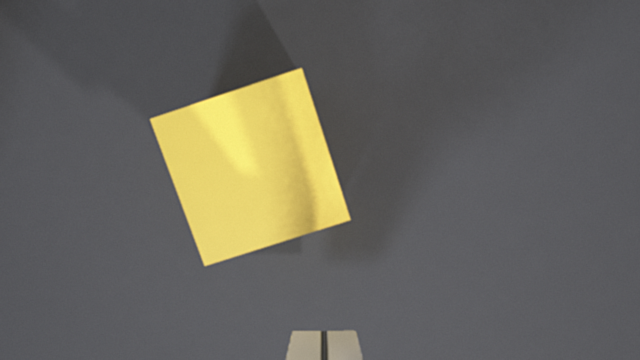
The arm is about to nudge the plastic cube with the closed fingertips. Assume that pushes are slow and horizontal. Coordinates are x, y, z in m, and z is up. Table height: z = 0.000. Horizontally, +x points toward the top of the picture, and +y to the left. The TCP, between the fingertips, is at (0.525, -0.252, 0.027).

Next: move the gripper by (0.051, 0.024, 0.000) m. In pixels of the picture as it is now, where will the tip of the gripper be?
(246, 192)

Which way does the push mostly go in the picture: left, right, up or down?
up

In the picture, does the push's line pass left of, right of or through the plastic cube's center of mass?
Left of it

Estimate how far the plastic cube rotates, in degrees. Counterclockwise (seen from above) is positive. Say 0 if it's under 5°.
-19

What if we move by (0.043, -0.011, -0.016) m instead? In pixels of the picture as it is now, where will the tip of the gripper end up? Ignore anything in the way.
(356, 207)
